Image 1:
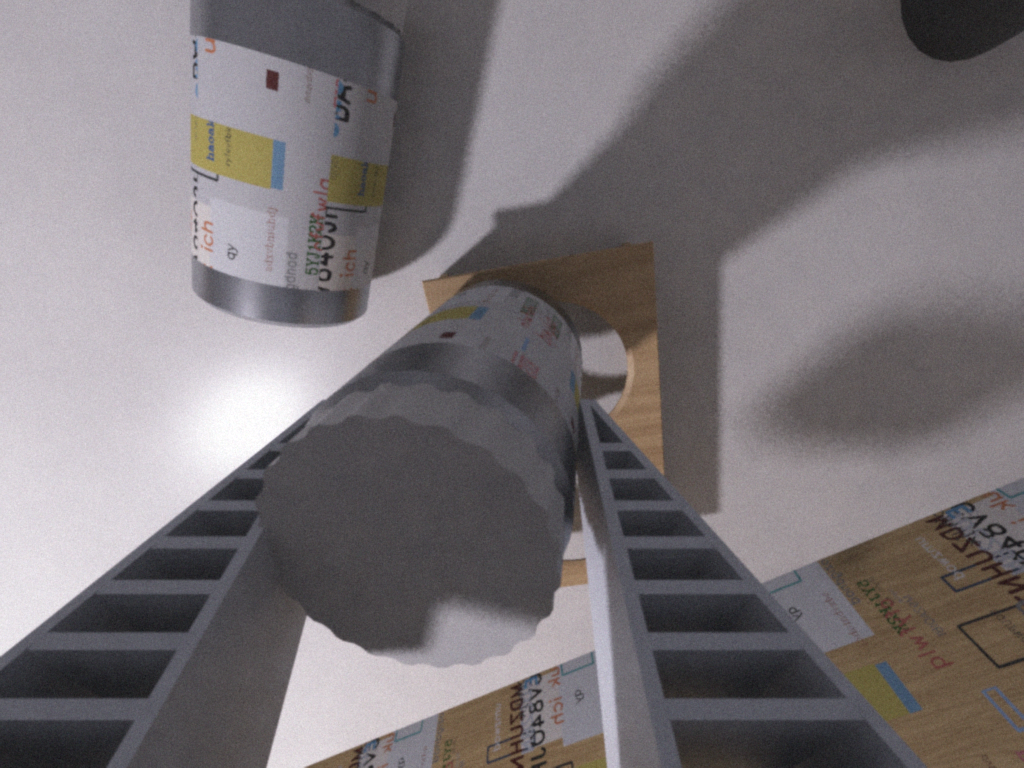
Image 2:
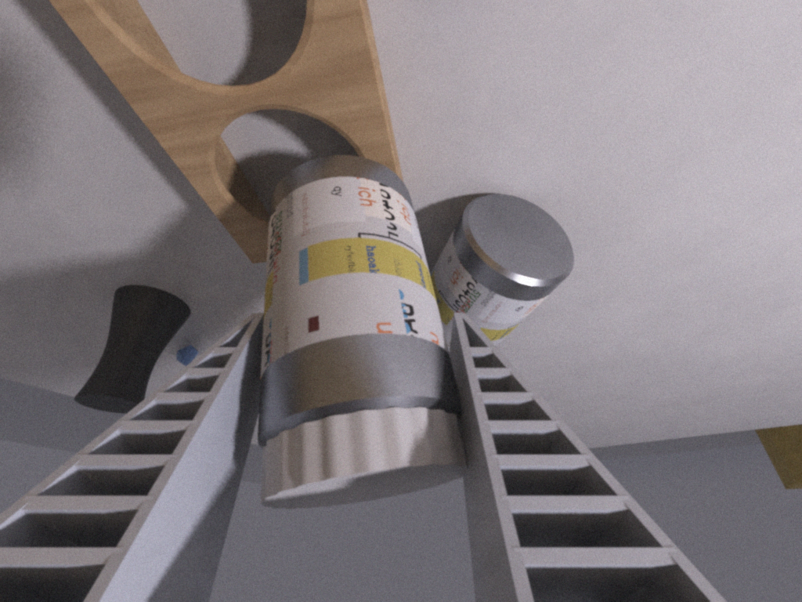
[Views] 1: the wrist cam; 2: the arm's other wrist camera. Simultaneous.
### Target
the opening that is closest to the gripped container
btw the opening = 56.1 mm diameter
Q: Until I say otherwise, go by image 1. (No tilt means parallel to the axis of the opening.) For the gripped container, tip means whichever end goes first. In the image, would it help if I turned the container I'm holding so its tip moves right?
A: No
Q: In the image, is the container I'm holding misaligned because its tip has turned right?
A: Yes
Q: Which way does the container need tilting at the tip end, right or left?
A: Left
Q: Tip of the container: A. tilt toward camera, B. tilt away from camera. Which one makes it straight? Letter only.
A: A
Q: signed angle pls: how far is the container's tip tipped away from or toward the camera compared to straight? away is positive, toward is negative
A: +2°
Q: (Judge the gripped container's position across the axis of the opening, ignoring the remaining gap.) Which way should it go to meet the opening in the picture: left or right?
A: Right
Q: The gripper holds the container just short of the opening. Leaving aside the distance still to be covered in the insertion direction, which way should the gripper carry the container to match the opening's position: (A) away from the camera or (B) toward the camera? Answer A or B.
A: A
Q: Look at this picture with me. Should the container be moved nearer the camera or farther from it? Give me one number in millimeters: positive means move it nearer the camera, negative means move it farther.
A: -12 mm
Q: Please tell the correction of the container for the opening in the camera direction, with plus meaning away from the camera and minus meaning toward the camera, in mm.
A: +12 mm
